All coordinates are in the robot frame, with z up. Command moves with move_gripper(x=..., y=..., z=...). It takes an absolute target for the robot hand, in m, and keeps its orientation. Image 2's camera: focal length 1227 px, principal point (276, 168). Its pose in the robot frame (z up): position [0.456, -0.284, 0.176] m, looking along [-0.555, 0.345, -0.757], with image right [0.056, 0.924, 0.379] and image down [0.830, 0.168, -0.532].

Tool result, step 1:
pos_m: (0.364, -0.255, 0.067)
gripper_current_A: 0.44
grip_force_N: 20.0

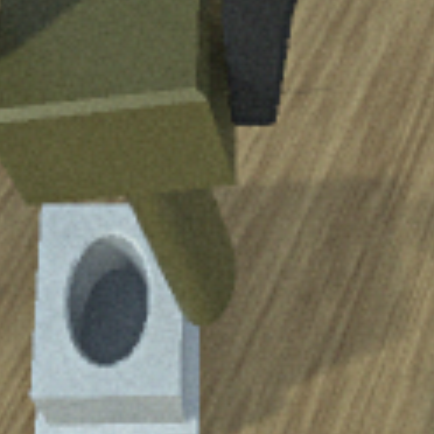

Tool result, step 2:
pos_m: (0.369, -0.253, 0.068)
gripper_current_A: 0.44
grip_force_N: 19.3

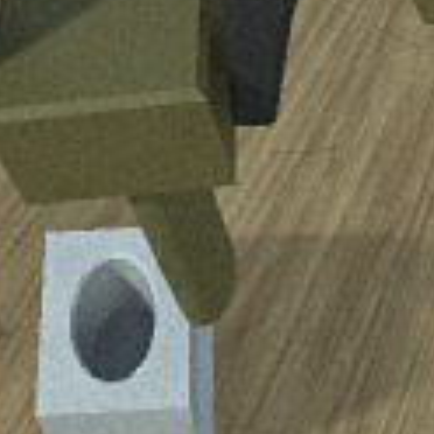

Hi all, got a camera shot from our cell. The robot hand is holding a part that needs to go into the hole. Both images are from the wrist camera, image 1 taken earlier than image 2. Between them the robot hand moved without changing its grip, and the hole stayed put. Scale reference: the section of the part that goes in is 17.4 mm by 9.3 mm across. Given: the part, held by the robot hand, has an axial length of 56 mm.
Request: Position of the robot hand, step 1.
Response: (0.364, -0.255, 0.067)

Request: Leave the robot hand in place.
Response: move_gripper(x=0.369, y=-0.253, z=0.068)
